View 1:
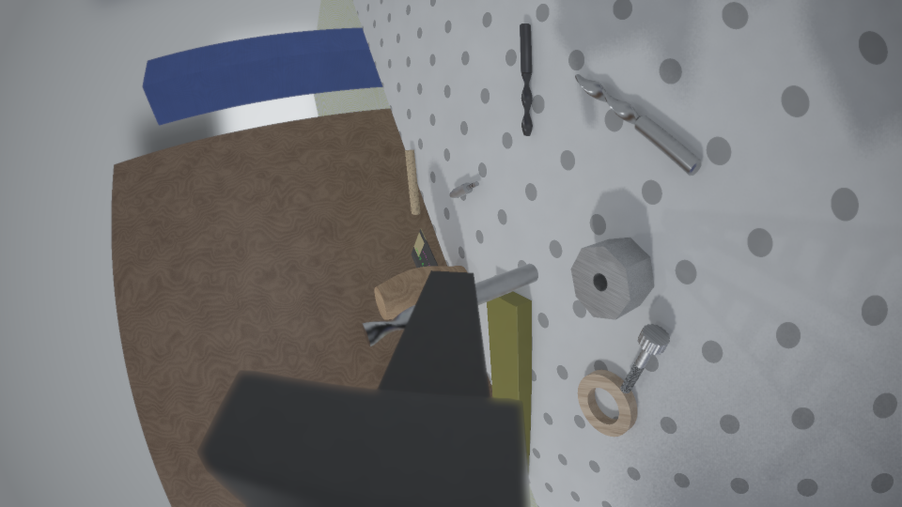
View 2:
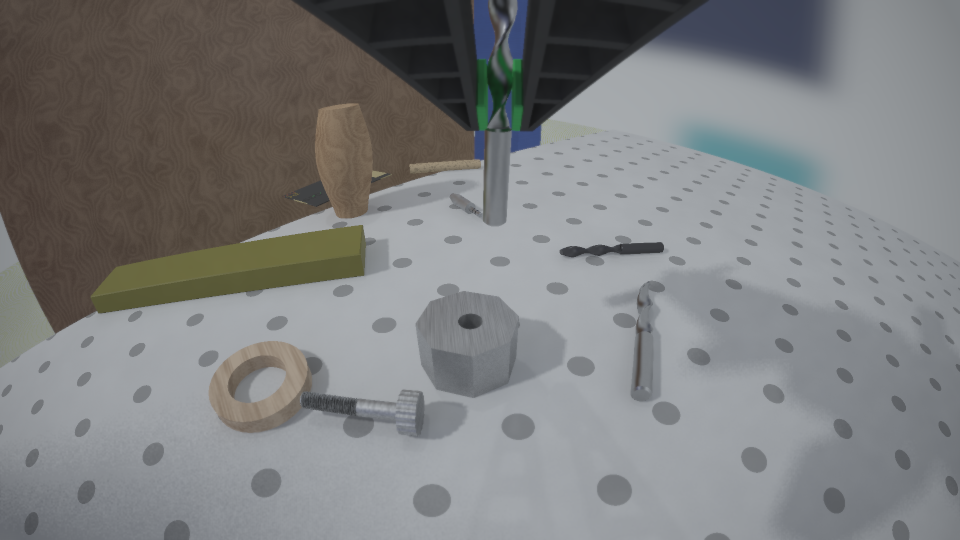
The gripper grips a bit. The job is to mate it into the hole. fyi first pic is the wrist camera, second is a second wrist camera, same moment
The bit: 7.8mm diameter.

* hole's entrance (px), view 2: (470, 321)
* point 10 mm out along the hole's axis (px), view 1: (585, 288)
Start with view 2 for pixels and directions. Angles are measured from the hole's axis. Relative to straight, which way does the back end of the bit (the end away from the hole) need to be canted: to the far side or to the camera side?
Far side
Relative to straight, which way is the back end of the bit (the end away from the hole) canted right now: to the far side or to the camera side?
Camera side
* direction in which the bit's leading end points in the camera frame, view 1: [0.82, -0.26, 0.51]
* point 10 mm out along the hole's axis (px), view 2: (469, 297)
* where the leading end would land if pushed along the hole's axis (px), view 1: (584, 254)
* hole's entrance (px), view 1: (600, 282)
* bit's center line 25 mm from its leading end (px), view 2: (497, 148)
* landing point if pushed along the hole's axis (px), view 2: (493, 300)
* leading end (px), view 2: (494, 221)
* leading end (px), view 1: (532, 272)
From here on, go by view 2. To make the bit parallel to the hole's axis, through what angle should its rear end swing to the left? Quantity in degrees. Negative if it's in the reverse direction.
1.2
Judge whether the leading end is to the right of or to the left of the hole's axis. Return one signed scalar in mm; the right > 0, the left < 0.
8.1
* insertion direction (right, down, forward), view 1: [0.87, -0.24, 0.44]
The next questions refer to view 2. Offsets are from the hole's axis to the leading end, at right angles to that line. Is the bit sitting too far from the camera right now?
Yes
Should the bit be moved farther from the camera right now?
No
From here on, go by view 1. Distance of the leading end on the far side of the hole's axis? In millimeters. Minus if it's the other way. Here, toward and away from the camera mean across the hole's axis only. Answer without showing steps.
3.0
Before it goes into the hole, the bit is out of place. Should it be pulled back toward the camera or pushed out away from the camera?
Pulled back
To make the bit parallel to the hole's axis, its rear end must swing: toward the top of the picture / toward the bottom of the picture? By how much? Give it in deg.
up, 2.5°
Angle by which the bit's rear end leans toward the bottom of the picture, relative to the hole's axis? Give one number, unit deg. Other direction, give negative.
2.5
